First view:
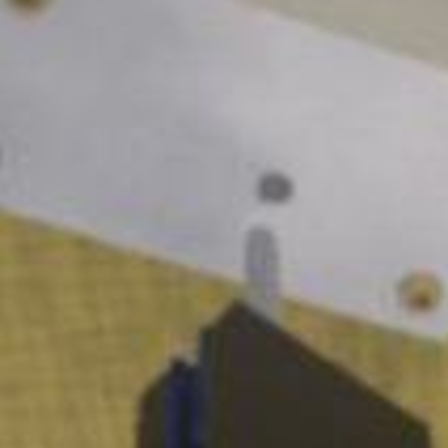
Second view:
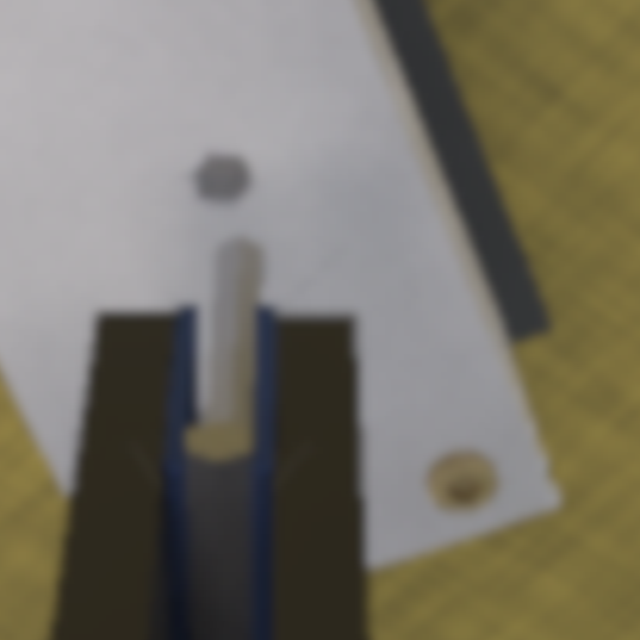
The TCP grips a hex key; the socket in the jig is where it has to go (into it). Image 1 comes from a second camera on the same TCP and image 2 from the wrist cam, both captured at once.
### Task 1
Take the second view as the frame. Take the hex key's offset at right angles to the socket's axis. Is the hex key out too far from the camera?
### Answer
Yes
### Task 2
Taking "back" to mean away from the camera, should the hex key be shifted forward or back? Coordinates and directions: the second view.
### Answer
forward
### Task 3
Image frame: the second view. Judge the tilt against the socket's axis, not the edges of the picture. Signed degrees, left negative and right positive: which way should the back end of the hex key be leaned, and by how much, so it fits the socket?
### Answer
+5°
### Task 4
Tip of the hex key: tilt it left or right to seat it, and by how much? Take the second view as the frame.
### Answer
Left by 5°
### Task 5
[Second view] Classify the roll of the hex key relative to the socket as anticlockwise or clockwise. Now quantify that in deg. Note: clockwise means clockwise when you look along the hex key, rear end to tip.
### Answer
Hard to tell from this view: somewhere between 38° clockwise and 5° clockwise. I'd look again from closer, or from another side.
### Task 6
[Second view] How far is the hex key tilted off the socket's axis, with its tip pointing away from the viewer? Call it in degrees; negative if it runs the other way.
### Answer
-1
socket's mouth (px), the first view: (273, 190)
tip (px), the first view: (261, 238)
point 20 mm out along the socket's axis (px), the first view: (270, 315)
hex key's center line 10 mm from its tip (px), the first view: (263, 296)
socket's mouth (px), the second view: (221, 180)
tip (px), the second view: (239, 255)
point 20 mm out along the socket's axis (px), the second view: (241, 342)
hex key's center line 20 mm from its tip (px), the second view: (231, 440)
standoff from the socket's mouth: 8 mm
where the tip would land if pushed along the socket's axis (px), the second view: (231, 192)
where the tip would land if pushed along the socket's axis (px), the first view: (262, 189)
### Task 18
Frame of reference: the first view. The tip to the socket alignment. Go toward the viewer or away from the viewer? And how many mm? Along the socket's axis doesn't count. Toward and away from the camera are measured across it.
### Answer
0 mm
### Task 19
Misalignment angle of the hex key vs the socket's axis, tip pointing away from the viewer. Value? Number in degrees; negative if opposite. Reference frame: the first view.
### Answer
5
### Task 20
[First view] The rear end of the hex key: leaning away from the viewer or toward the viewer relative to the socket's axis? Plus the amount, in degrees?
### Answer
5° toward
